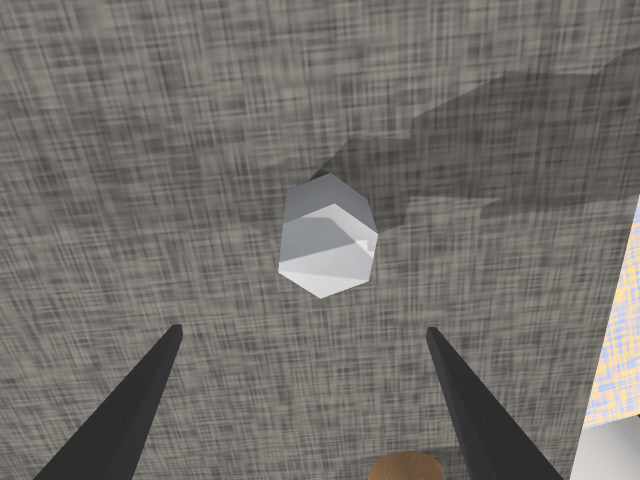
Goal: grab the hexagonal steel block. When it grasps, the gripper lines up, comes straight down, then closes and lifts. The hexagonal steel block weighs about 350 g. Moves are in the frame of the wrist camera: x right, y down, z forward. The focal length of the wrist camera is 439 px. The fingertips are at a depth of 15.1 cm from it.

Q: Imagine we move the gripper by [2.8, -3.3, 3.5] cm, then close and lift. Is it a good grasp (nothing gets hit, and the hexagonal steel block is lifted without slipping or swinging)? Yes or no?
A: Yes

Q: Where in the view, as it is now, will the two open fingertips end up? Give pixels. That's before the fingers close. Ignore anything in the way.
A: [275, 233] and [473, 237]

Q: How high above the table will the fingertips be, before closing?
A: 2.4 cm
